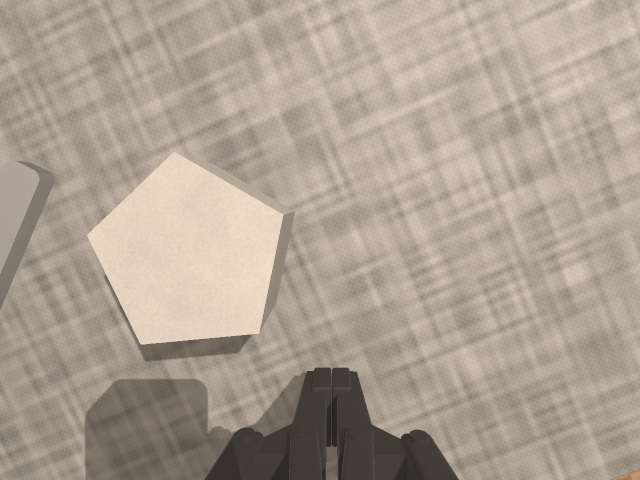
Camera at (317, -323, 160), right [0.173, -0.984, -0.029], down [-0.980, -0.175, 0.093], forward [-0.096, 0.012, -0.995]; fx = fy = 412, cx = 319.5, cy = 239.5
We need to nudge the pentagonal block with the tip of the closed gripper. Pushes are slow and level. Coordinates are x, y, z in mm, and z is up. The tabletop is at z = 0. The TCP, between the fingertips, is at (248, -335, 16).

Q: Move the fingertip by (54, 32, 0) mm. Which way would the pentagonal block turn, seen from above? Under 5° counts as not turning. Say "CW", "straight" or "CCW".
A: CCW

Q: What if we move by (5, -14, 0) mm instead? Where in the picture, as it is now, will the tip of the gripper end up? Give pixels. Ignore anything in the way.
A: (372, 387)
